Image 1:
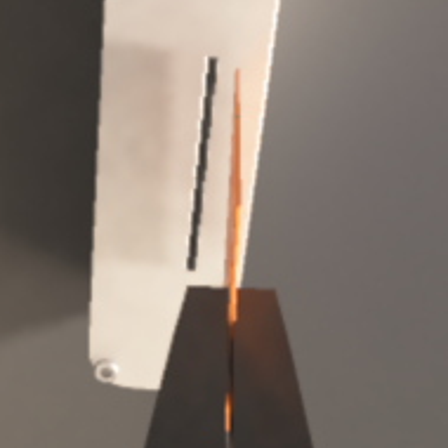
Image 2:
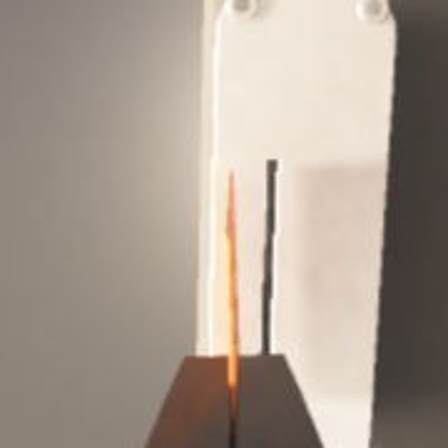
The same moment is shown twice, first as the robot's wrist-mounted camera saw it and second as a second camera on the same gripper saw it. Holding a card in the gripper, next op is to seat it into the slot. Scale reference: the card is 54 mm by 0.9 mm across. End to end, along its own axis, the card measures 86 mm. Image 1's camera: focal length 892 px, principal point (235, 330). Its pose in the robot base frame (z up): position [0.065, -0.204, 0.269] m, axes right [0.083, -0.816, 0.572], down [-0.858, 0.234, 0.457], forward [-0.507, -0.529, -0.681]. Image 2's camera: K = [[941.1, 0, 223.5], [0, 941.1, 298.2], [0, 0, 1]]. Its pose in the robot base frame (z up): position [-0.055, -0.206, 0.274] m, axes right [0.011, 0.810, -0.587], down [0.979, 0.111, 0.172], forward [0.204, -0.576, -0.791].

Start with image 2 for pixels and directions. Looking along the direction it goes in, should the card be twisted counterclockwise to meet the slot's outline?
No.

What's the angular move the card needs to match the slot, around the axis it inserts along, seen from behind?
4 degrees clockwise

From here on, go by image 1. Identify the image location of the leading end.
(230, 181)

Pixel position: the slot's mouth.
(200, 170)

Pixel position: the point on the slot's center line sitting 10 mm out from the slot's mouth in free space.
(199, 184)

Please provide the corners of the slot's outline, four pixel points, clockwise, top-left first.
(207, 57), (217, 58), (194, 271), (185, 270)

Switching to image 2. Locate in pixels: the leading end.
(236, 291)

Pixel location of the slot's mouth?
(268, 280)

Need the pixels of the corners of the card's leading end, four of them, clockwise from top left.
(230, 176), (234, 176), (241, 399), (237, 399)

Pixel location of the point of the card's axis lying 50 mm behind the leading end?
(236, 355)

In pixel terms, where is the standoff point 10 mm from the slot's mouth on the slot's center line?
(270, 290)

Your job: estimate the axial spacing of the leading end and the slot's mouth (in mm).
8 mm

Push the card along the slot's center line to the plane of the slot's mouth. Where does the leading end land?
(236, 283)

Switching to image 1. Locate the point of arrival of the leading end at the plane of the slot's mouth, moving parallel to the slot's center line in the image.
(231, 170)
